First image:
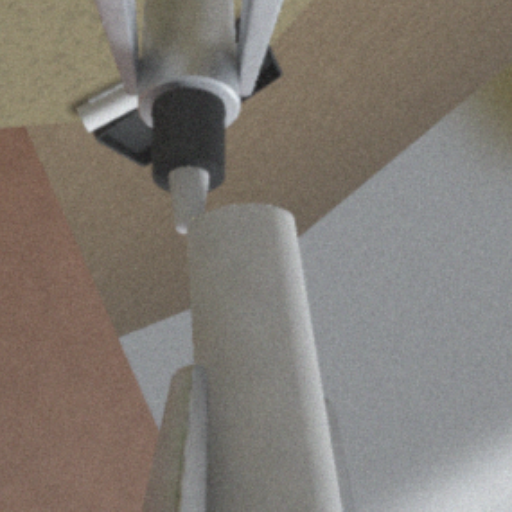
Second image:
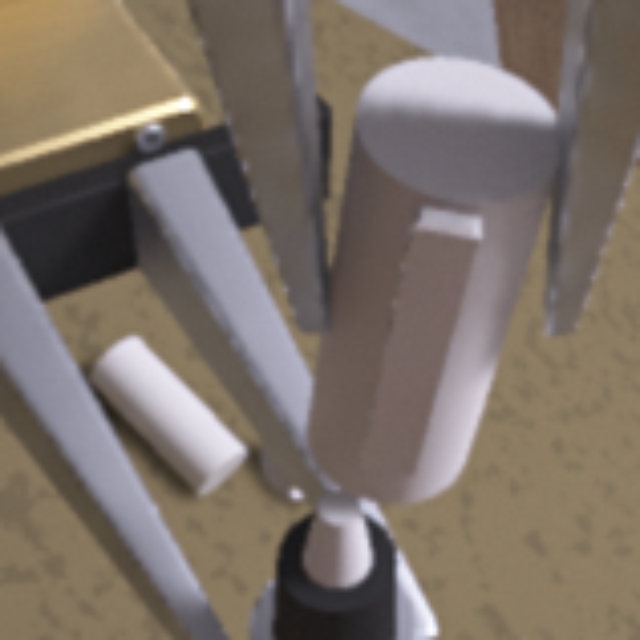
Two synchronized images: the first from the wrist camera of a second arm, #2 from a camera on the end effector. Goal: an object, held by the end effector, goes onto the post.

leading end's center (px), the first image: [240, 224]
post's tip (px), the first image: [188, 228]
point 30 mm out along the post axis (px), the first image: [188, 416]
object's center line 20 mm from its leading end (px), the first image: [253, 349]
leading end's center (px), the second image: [387, 436]
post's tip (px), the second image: [339, 506]
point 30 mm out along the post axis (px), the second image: [346, 324]
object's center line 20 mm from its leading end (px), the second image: [414, 324]
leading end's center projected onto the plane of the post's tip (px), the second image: [386, 444]
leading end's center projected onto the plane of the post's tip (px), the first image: [239, 216]
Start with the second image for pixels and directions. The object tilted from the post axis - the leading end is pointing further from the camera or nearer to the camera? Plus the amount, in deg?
2 degrees further
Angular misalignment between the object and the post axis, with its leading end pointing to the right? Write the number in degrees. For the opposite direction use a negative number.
-5
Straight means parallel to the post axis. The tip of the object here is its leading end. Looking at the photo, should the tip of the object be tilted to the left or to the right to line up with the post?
To the right.
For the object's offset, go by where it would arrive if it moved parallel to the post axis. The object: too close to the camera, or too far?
Too far
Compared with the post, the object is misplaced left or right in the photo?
Right
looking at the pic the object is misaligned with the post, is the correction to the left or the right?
to the left
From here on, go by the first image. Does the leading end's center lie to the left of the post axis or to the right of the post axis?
right
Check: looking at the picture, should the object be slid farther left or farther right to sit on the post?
Farther left
